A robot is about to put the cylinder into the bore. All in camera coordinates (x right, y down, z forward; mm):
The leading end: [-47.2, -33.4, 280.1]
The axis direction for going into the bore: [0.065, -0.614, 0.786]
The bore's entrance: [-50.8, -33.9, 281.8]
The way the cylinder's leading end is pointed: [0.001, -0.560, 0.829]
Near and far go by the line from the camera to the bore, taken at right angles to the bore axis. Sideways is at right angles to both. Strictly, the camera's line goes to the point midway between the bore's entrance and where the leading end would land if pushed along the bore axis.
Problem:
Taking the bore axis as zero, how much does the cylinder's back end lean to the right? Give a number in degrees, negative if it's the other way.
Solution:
2
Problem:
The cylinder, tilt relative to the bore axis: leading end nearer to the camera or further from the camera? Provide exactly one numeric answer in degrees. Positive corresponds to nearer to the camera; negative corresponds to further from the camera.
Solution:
-5
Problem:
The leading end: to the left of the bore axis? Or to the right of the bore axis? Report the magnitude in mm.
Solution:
right, 3 mm
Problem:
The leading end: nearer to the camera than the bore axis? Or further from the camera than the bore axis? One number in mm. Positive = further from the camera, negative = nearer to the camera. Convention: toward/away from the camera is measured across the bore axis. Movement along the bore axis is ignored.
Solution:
-2
